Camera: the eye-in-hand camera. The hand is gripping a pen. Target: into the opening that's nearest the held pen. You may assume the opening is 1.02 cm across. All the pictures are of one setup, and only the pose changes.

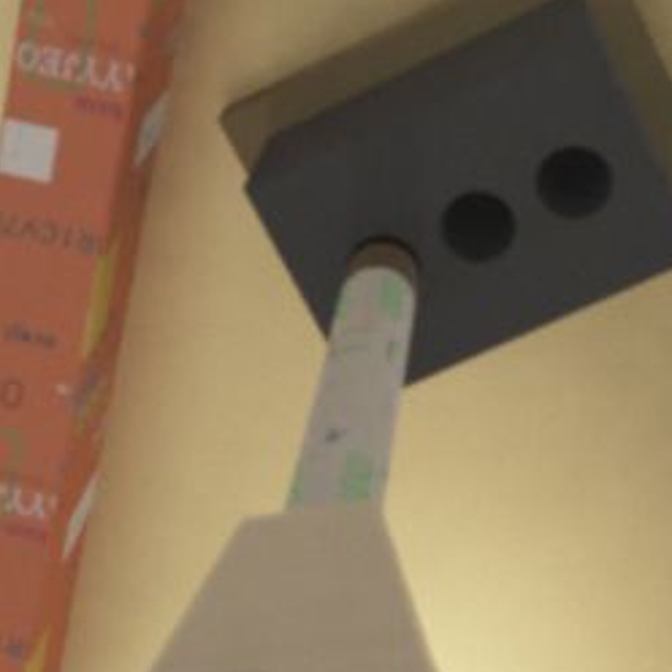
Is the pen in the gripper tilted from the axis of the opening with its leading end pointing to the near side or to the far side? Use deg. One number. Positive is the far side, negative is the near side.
0

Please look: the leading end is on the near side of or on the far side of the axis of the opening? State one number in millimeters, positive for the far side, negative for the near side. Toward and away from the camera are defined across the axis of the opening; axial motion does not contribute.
-0.3

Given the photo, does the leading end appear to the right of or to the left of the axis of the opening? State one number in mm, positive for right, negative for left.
0.0

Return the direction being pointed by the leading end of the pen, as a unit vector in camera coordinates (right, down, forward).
[0.09, -0.29, 0.95]

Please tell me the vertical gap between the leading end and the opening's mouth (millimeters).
2.7 mm

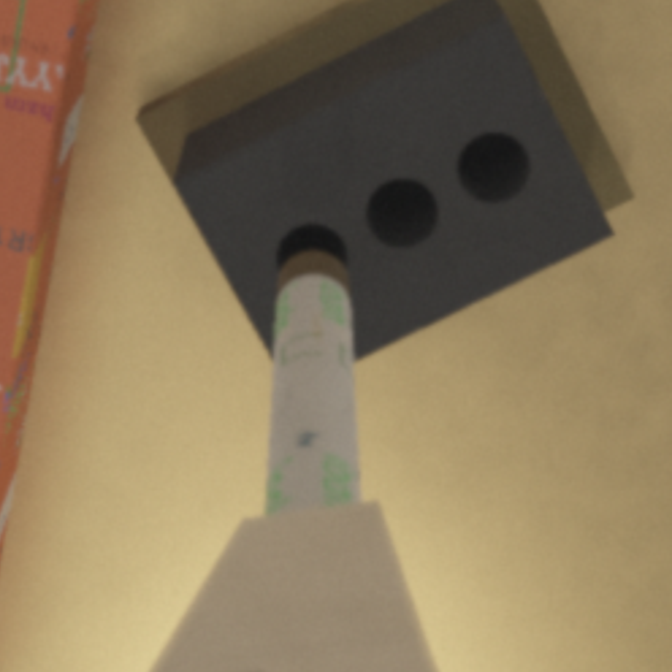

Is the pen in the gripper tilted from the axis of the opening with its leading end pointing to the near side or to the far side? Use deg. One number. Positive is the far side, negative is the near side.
0

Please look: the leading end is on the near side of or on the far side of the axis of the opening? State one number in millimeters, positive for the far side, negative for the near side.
0.0

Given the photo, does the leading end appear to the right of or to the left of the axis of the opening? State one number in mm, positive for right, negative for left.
0.2

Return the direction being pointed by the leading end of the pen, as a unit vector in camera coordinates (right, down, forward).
[-0.02, -0.28, 0.96]

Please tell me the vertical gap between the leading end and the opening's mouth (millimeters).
10.7 mm
